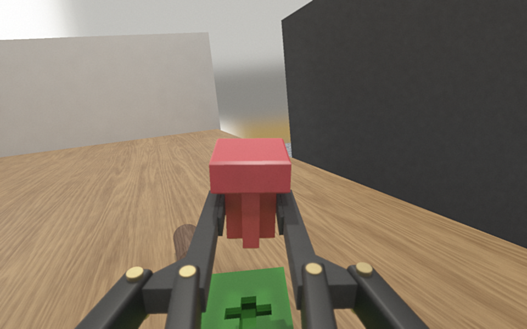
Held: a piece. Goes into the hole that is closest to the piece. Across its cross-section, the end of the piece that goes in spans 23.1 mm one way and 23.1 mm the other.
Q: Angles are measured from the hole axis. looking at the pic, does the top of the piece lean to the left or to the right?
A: right
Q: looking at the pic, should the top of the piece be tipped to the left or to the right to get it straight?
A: left
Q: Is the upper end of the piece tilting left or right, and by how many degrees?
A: Right, 5 degrees
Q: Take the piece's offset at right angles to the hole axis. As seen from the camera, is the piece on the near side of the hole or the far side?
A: far
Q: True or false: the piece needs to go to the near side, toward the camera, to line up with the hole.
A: True
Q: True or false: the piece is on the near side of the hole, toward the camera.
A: False
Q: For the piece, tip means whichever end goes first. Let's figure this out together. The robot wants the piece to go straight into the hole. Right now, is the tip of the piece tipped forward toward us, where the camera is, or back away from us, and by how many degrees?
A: Back away from us, 10 degrees.
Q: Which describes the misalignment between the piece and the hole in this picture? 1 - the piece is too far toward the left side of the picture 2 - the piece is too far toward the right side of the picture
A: 2
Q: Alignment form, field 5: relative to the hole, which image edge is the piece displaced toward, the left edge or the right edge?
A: Right edge
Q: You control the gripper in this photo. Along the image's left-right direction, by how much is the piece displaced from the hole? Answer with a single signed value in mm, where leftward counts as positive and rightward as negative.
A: -5.9 mm
